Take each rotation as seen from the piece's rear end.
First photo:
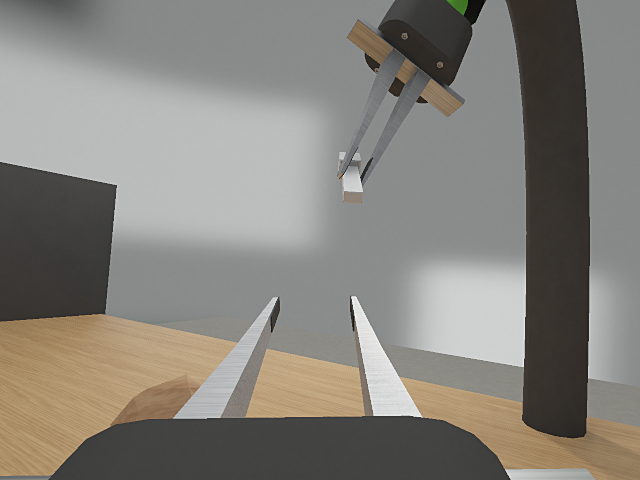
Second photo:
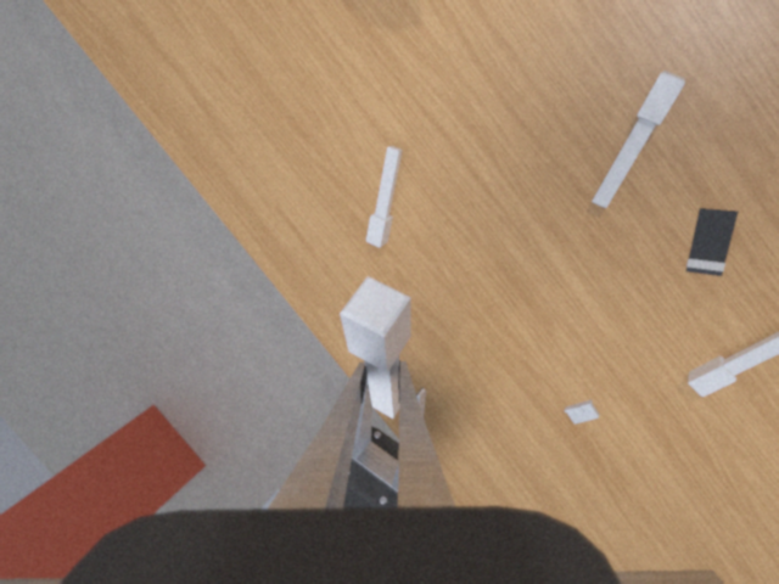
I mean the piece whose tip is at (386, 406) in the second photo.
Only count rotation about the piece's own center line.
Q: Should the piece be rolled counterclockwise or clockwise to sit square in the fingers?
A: Counterclockwise
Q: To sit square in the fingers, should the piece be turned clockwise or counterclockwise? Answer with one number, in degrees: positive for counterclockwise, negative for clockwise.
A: 31
